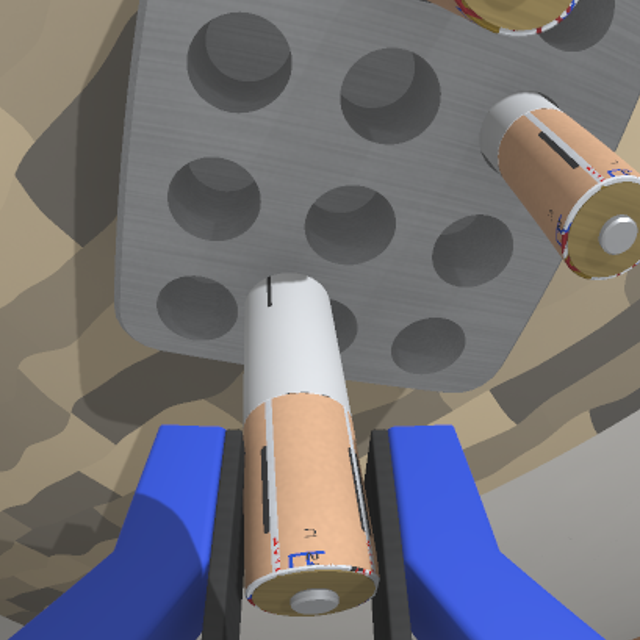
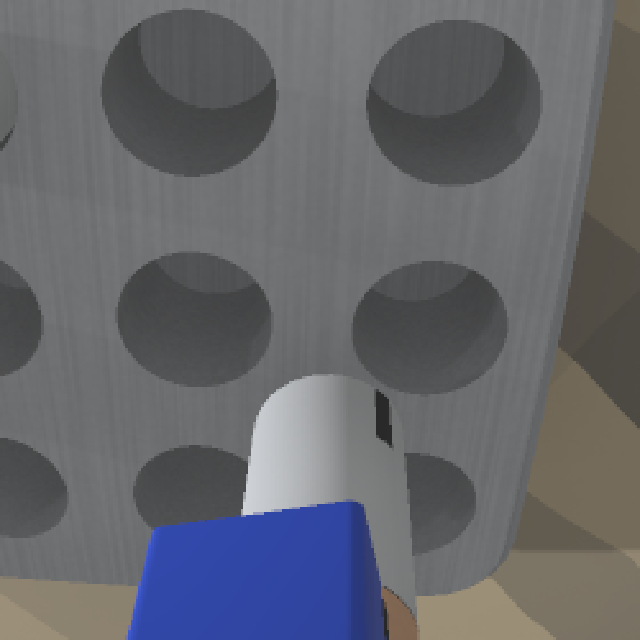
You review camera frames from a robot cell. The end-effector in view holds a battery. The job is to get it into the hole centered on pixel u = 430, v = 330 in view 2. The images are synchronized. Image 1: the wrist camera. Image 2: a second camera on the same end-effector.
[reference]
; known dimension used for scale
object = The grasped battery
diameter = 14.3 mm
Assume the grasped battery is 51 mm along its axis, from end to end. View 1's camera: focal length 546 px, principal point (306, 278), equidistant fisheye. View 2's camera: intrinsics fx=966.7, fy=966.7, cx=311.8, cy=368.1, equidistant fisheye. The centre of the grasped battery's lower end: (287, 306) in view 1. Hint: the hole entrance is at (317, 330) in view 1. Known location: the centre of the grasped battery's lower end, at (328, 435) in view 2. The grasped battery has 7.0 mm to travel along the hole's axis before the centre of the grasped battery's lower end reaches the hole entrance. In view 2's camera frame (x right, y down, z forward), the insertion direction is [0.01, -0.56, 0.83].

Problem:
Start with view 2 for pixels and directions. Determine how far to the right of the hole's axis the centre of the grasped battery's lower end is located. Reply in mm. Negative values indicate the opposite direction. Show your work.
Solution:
Tip at (328, 435), hole at (430, 330)
Gap along the axis ≈ 7.0 mm
Pushed straight in, it lands at (328, 393)
Its miss has a component of 107.2 px left
Scale that way ≈ 10.04 px/mm
Offset = 107.2 / 10.04 = 10.7 mm
=> -10.7

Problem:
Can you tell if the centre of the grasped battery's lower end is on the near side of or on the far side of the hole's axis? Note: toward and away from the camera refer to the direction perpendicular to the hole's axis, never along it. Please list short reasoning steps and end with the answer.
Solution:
View 2: tip at (328, 435), hole at (430, 330)
View 1: tip at (287, 306), hole at (317, 330)
Let g be the gap along the axis, d the offset away from view 2's camera, and s the offset to the right in view 2
s ≈ -10.7 mm
In view 2 it looks 8.2 mm out along the axis: 0.53 g + 0.84 d + 0.09 s = 8.2
In view 1 it looks -4.2 mm out along the axis: 0.65 g - 0.11 d + 0.75 s = -4.2
Solving: g = 7.0 mm, d = 6.5 mm
=> Far side

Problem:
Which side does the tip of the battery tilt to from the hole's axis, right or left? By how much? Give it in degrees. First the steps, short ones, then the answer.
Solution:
Tip at (328, 435)
10 mm back along its center line: (326, 501)
If it were straight, that would be at (328, 505)
The difference has a component of 1.7 px left
At about 11.42 px/mm, that's 1.7 / 11.42 = 0.1 mm
Its tail end leans asin(0.1 / 10) = 1° that way, so its tip points right
=> 1° right
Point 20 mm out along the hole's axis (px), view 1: (322, 409)
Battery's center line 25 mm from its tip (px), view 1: (297, 420)
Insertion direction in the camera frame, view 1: [-0.03, -0.57, 0.82]
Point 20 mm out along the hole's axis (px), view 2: (452, 461)
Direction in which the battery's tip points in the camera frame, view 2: [0.03, -0.52, 0.86]
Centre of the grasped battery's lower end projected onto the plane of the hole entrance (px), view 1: (287, 282)

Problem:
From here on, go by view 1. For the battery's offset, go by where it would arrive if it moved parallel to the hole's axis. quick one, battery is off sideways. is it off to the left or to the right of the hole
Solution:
to the left
